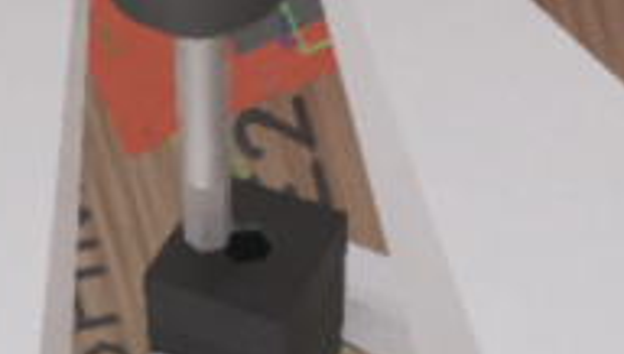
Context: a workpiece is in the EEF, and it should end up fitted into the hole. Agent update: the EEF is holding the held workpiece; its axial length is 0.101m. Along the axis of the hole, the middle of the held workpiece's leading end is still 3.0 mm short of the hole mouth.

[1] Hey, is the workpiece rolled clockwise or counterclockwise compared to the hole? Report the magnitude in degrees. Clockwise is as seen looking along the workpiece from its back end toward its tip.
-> 11° counterclockwise
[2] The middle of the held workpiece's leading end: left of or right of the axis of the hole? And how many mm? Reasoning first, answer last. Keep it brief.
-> Tip at (208, 236), hole at (247, 243)
Gap along the axis ≈ 3.0 mm
Pushed straight in, it lands at (209, 255)
Its miss has a component of 38.6 px left
Scale that way ≈ 9.19 px/mm
Offset = 38.6 / 9.19 = 4.2 mm
=> 4.2 mm left
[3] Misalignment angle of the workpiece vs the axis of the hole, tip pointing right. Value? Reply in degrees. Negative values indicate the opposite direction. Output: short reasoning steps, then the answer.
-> Tip at (208, 236)
20 mm back along its center line: (203, 99)
If it were straight, that would be at (203, 99)
The difference has a component of 0.0 px left
At about 10.05 px/mm, that's 0.0 / 10.05 = 0.0 mm
Its back end leans asin(0.0 / 20) = 0° that way
=> 0
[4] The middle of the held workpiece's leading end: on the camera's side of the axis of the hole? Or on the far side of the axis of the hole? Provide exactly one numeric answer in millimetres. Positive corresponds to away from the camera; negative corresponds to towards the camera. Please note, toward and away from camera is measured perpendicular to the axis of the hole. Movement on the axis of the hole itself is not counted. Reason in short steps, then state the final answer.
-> Tip at (208, 236), hole at (247, 243)
Gap along the axis ≈ 3.0 mm
Pushed straight in, it lands at (209, 255)
Its miss has a component of 10.4 px towards the camera
Scale that way ≈ 6.92 px/mm
Offset = 10.4 / 6.92 = 1.5 mm
=> -1.5
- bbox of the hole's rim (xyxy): [223, 226, 271, 260]
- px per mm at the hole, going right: 9.1
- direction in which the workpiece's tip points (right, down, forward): [0.00, 0.78, 0.62]
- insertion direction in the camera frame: [0.00, 0.78, 0.62]
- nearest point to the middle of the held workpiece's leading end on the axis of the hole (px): (247, 224)
